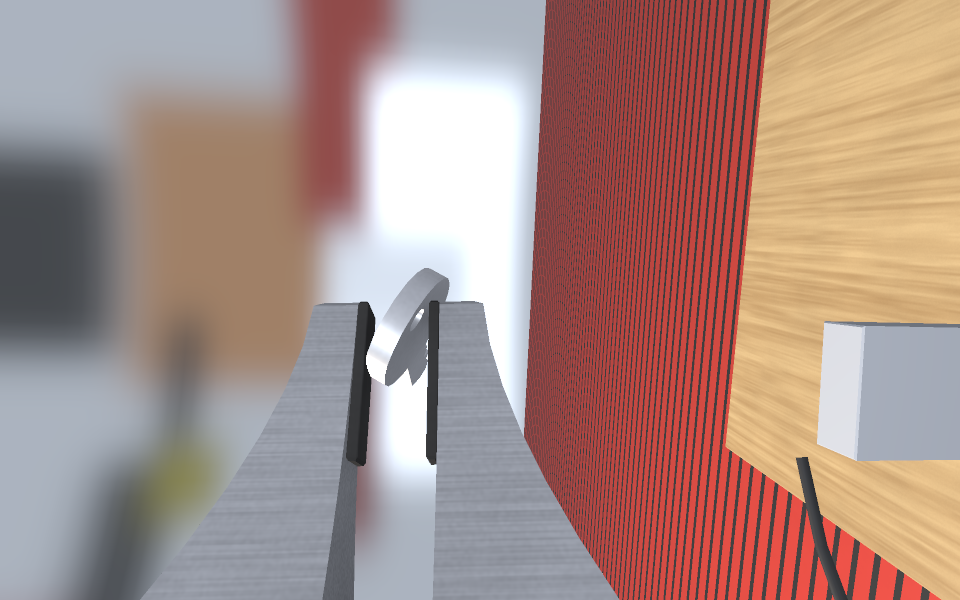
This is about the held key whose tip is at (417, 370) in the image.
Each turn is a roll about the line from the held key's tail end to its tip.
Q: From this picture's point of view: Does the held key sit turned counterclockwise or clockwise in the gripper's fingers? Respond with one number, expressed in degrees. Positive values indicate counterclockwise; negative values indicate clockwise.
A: -30

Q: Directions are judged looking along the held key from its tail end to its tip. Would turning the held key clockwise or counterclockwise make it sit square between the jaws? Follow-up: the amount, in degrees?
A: Counterclockwise, 30 deg

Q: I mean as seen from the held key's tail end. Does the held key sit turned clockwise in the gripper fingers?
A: Yes

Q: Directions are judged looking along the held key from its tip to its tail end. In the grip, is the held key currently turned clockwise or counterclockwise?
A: Counterclockwise
